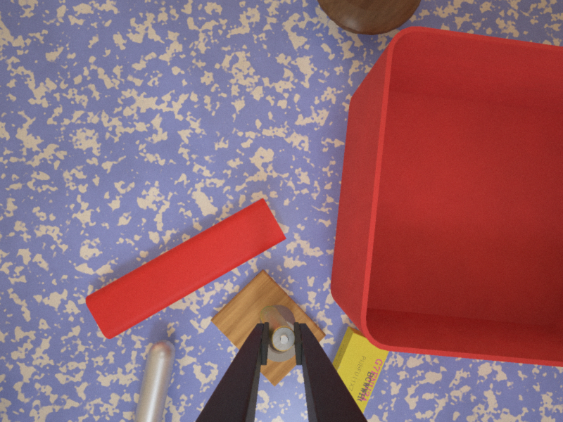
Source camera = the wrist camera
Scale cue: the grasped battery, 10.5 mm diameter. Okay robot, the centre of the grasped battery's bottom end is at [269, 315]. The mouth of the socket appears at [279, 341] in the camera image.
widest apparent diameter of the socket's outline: 23 px
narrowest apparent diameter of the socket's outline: 22 px

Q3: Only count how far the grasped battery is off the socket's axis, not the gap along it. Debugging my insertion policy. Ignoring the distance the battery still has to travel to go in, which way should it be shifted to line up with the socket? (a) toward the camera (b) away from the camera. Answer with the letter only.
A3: b

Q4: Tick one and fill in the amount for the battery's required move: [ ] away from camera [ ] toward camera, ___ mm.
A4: Away from camera, 16.3 mm
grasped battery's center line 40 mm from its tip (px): [282, 336]
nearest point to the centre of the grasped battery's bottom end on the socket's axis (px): [279, 343]

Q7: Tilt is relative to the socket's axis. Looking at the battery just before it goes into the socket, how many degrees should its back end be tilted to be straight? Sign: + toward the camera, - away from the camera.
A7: -3.0°

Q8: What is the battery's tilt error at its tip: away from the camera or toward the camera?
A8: The tip is off by 3.0° away from the camera.
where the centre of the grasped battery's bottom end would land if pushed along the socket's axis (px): [269, 313]
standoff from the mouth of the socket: 3.6 mm

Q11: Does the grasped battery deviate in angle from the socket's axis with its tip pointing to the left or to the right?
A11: left

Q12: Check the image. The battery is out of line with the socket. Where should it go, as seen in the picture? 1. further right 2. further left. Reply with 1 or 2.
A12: 1
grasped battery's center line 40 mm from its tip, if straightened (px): [270, 342]
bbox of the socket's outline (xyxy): [268, 329, 290, 352]
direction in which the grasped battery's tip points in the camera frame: [-0.18, 0.09, 0.98]
